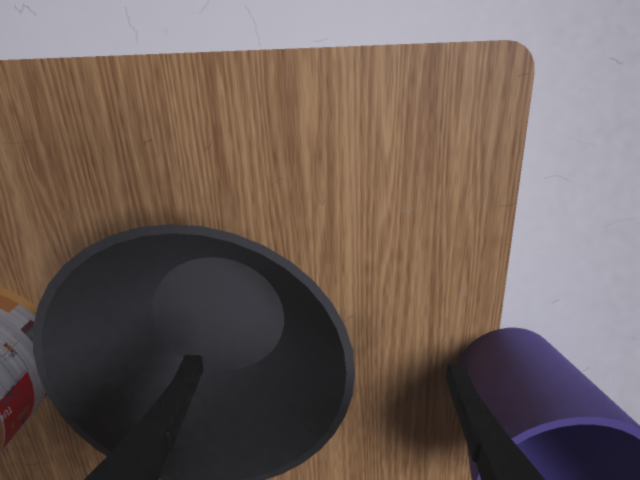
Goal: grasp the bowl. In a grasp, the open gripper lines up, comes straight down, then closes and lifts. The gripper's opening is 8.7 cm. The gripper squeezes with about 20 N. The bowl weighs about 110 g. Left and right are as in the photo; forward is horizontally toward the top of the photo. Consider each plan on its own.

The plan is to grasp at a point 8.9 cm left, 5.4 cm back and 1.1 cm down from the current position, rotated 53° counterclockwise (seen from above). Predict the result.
The fingers miss it, and close on air.

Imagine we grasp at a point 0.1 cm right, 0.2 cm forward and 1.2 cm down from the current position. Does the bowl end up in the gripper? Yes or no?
No
